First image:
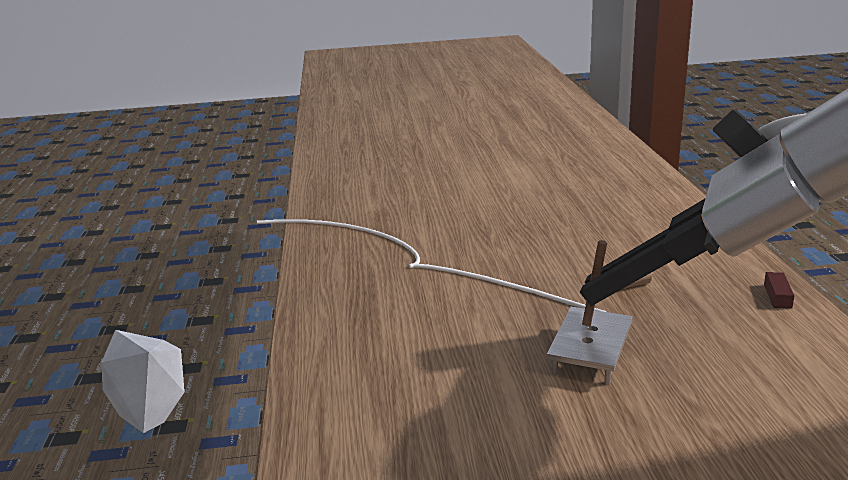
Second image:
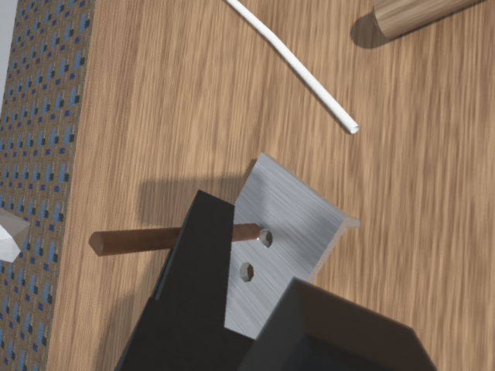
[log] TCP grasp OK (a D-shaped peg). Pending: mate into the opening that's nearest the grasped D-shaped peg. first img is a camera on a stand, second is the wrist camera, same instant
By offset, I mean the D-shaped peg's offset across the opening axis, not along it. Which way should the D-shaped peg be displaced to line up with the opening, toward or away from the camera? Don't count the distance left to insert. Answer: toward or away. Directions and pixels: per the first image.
toward
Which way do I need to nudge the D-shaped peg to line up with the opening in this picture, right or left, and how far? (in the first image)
Right, 5.2 mm
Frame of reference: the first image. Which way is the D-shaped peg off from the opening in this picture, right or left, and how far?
Left, 5.2 mm
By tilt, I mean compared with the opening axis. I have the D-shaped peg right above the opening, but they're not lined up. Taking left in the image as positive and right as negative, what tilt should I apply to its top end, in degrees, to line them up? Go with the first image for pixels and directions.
7°
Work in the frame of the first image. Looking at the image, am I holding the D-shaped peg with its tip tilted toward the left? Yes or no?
Yes
